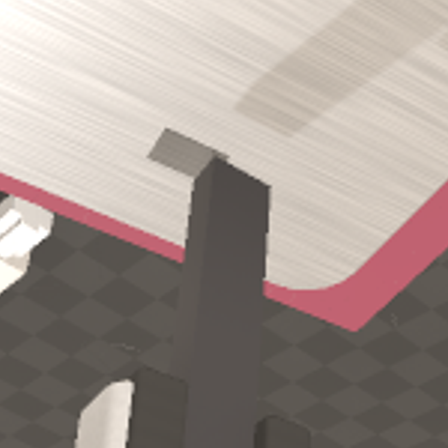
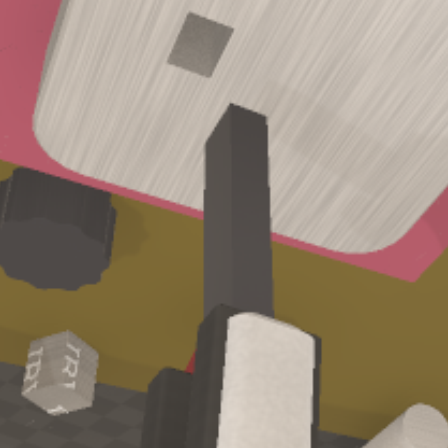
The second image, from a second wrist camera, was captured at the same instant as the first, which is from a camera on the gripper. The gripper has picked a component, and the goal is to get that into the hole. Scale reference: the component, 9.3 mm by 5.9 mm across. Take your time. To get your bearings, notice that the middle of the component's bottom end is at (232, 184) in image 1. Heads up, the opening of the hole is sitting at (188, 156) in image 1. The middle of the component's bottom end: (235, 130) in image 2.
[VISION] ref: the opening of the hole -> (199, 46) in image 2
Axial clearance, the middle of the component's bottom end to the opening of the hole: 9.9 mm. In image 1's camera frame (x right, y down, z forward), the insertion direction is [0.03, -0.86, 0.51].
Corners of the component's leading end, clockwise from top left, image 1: (214, 155), (271, 186), (248, 211), (193, 181)
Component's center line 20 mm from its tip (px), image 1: (222, 288)
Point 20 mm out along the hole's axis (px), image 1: (176, 259)
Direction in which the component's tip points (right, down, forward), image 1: [0.03, -0.83, 0.56]
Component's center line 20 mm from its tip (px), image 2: (236, 236)
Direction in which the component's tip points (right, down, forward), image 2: [-0.06, -0.87, 0.50]
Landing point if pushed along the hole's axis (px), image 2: (238, 82)
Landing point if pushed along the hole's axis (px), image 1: (236, 134)

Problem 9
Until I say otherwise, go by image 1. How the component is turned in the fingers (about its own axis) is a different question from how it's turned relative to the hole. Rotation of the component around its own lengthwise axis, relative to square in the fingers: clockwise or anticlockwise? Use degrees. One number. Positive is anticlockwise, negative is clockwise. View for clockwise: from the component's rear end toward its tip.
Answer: 0

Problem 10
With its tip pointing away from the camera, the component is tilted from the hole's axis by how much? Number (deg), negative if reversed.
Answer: 3

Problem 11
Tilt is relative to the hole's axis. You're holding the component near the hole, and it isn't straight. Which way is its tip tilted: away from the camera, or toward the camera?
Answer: away

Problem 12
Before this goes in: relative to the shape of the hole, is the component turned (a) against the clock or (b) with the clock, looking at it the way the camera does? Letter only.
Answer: b

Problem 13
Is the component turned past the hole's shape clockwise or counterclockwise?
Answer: clockwise

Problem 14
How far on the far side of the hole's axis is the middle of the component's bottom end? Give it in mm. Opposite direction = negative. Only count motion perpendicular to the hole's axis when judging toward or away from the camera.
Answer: -5.6
